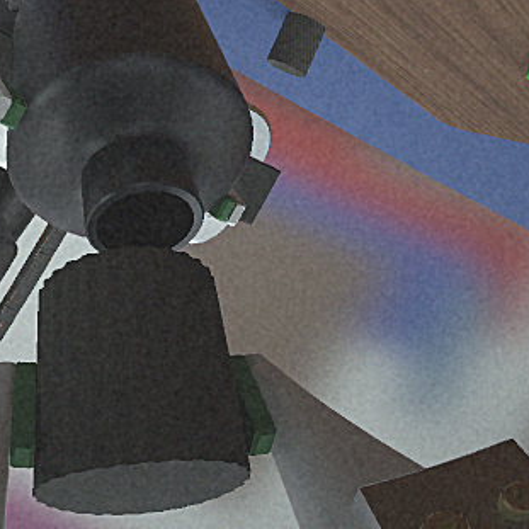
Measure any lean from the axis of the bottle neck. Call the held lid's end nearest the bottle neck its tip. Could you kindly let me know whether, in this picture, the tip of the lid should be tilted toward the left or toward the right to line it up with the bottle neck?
The tip should be tilted toward the left.
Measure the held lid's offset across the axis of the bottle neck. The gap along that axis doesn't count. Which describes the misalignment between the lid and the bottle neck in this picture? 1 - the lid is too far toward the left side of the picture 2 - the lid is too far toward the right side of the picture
1
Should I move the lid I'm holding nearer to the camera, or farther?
I should move it nearer.
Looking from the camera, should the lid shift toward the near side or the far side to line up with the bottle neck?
Near side
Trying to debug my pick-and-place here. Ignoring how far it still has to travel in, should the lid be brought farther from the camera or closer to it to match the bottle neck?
Closer
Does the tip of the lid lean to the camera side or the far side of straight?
It leans to the camera side, by 4°.
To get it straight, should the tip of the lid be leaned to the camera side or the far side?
Lean it 4° to the far side.
